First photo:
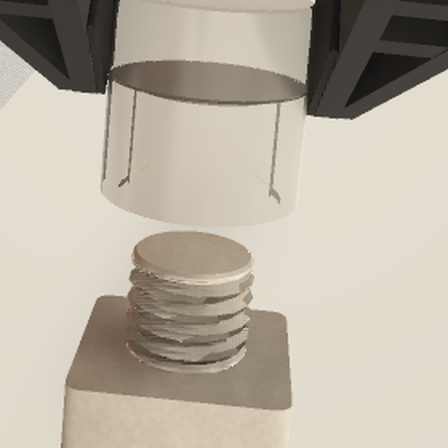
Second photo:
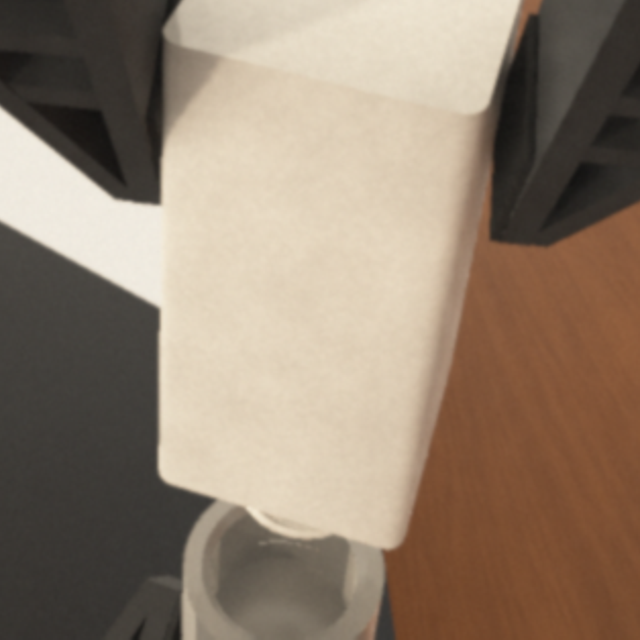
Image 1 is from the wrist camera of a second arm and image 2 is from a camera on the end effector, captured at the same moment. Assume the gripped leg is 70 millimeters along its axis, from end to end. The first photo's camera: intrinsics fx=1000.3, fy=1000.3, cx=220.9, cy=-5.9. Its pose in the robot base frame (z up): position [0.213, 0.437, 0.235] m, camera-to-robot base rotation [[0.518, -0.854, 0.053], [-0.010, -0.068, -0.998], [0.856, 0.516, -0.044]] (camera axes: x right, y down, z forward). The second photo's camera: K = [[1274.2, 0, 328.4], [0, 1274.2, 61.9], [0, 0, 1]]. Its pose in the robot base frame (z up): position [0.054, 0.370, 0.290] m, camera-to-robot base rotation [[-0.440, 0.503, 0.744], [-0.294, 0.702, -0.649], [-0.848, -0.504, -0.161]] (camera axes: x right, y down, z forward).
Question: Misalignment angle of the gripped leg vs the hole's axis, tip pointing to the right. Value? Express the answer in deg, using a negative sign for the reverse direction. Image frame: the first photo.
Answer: 0

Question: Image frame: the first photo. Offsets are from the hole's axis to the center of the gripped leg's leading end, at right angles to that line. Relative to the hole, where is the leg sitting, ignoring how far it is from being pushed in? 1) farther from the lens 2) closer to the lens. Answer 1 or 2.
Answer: 1

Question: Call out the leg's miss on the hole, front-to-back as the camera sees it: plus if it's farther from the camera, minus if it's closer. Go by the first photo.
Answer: +5.3 mm
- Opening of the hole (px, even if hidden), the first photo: x=199, y=192
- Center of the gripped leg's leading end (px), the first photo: x=194, y=251
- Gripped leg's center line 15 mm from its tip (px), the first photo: x=184, y=363
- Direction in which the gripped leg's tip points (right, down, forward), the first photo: [0.09, -0.99, -0.11]
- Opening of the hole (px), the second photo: x=284, y=565
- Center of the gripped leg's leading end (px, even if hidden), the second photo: x=304, y=481
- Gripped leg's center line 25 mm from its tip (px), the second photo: x=320, y=341
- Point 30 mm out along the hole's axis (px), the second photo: x=300, y=406
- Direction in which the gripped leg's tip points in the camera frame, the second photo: [-0.08, 0.79, 0.61]
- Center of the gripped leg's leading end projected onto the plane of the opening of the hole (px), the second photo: x=299, y=527
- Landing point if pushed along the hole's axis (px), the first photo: x=200, y=178
